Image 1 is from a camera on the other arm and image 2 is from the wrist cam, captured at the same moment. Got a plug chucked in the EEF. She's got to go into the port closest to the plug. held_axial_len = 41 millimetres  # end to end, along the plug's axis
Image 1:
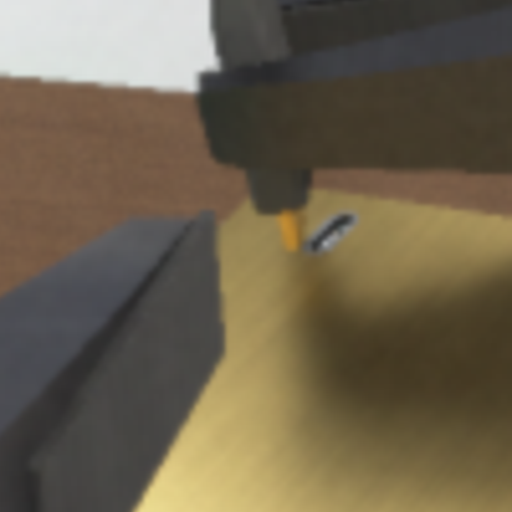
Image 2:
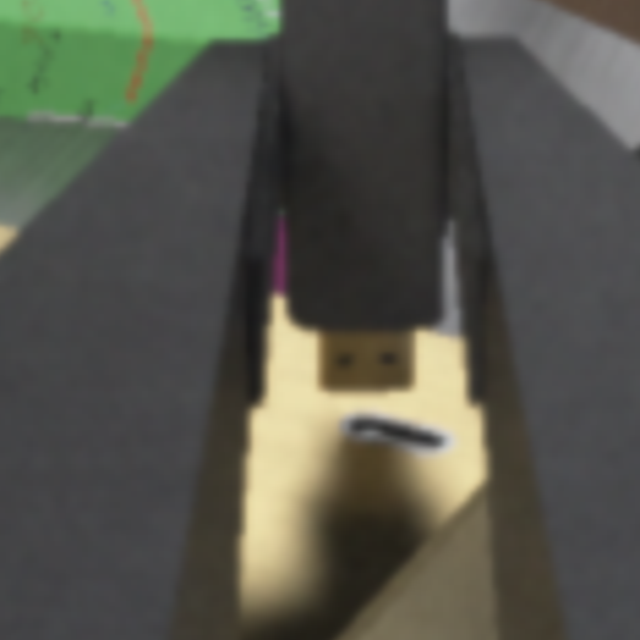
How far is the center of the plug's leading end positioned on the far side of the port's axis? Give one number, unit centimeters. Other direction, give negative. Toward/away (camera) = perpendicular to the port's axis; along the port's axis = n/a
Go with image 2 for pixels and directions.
0.4
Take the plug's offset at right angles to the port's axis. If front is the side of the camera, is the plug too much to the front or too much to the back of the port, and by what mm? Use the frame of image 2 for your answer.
Too much to the back, 4 mm.
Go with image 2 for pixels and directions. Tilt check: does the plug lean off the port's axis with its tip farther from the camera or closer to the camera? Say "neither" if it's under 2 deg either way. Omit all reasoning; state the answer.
neither
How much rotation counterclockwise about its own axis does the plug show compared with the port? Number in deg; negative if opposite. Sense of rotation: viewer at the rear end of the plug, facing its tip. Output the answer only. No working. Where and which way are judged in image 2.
28
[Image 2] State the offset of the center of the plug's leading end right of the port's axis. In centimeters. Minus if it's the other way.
-0.2
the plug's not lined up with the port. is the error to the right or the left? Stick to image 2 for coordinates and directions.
to the left
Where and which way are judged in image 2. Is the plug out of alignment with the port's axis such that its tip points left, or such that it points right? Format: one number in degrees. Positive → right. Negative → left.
0
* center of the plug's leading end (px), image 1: (296,234)
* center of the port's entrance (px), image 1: (330,233)
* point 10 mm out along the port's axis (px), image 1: (316,169)
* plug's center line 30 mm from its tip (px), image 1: (249,36)
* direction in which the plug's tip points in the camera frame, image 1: [0.11, 0.88, 0.46]
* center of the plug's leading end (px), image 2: (366,387)
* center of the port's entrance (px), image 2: (396,432)
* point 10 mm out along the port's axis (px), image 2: (396,326)
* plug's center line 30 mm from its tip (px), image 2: (363,50)
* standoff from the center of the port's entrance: 0.2 cm
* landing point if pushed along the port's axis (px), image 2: (367,408)
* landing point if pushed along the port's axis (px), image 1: (299,246)
